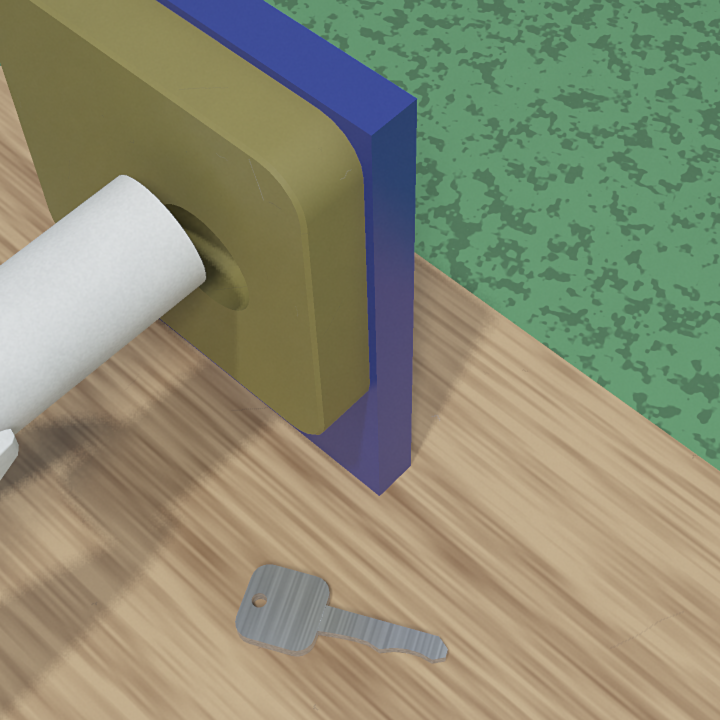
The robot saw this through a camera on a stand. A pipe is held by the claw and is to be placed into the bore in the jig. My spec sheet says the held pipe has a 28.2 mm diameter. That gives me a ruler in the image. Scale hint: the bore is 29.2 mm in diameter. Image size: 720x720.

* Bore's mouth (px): [203, 258]
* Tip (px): [161, 230]
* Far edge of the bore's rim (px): [184, 271]
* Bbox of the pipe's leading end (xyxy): [116, 175, 205, 282]
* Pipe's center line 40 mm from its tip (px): [9, 348]
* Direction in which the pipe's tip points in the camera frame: [0.72, -0.63, 0.31]
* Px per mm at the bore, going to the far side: 1.6
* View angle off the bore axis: 69°
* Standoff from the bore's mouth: 8.1 mm
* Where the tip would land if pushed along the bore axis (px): [189, 208]
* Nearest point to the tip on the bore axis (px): [176, 279]
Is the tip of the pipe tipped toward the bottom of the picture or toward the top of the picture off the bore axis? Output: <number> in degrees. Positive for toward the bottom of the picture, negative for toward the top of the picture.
0
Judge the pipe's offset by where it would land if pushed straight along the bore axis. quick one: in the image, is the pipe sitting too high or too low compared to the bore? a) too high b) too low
a
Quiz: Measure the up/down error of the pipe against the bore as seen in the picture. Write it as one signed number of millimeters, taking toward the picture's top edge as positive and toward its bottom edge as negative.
+10.3 mm
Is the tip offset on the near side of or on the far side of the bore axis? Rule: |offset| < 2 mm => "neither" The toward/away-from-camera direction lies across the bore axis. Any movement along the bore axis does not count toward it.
Near side
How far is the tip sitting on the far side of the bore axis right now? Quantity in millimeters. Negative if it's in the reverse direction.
-12.2
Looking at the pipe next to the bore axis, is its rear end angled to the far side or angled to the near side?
Far side
